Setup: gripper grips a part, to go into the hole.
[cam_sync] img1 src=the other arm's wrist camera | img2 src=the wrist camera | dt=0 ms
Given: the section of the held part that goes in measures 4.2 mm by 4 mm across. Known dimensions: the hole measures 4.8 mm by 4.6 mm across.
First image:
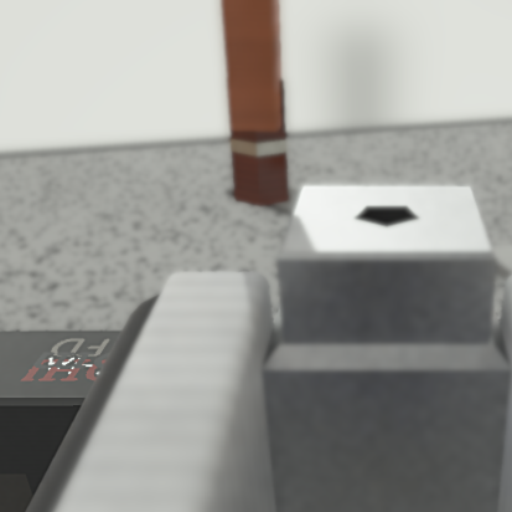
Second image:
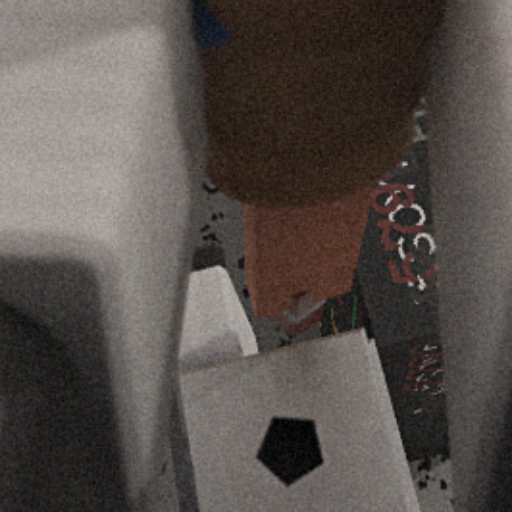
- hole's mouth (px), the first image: (386, 215)
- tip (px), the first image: (262, 199)
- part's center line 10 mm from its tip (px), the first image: (255, 60)
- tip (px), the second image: (295, 310)
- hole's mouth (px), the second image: (290, 448)
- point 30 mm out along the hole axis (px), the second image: (278, 297)
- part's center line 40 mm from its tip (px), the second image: (321, 39)
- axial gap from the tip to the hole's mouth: 0.4 mm
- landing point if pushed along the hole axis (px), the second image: (295, 311)
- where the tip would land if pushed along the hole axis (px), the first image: (262, 203)
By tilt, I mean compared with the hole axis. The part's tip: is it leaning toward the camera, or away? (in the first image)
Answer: toward
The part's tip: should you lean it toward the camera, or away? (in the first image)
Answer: away
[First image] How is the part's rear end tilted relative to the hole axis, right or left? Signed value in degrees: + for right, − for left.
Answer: 2
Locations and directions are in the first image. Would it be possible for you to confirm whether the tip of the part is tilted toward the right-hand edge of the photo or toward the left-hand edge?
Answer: It is tilted toward the left-hand edge.
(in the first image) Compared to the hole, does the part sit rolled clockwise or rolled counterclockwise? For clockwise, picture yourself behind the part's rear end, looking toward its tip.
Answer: counterclockwise
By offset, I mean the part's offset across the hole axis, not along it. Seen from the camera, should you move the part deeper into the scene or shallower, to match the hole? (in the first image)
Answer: Shallower
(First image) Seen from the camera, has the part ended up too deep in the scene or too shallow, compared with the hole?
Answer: Too deep
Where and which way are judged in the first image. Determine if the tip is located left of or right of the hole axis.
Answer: left
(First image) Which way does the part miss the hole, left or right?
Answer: left
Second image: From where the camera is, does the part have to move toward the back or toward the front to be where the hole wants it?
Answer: front
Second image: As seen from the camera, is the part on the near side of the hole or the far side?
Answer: far
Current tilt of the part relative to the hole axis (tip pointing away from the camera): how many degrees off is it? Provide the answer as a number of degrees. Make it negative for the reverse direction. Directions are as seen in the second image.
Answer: 1
